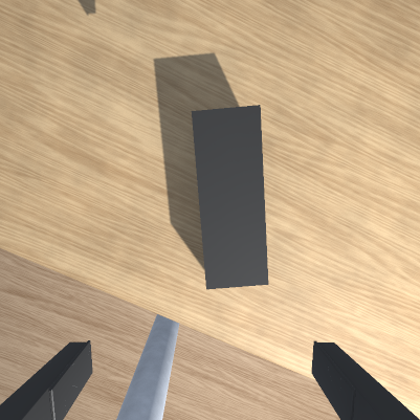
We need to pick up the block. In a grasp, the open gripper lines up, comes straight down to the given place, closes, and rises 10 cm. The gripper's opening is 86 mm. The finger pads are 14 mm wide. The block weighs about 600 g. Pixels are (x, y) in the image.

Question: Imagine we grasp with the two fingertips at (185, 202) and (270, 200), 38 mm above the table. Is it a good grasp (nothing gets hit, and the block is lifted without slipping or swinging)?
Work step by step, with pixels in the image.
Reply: Way in: clear.
The fingers overlap it by 30 mm from their tips.
Width at the pads: 60 mm
Once gripped, the pads press on it head-on.
Weight: about 600 g
Center of mass: (228, 201), 3 mm horizontally from the middle of where it's gripped
The pads can hold that.
Answer: Yes.
